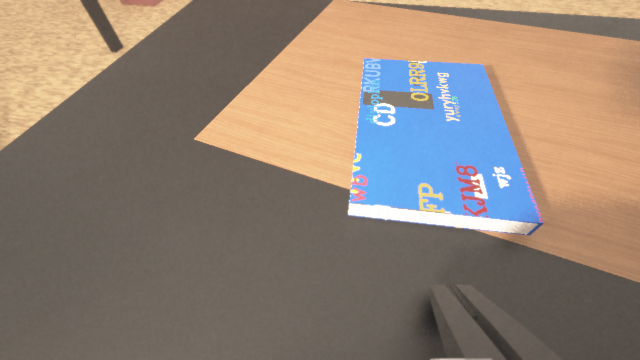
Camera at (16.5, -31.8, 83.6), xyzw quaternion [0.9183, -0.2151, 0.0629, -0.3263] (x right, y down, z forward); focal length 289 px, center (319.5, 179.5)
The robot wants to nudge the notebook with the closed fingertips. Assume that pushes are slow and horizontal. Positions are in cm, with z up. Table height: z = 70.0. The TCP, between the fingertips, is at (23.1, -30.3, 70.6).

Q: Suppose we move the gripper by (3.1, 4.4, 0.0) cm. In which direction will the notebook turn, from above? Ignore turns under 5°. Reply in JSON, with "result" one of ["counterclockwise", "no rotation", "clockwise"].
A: {"result": "no rotation"}
